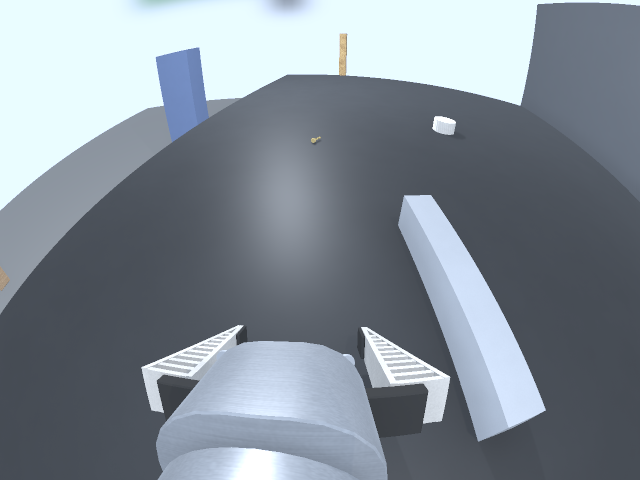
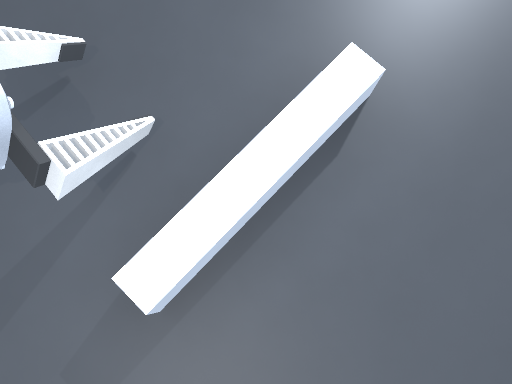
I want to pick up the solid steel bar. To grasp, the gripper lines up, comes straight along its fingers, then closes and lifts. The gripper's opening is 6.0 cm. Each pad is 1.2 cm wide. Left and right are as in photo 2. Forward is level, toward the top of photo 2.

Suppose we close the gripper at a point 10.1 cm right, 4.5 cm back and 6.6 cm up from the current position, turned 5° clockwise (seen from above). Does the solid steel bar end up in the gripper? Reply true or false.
false
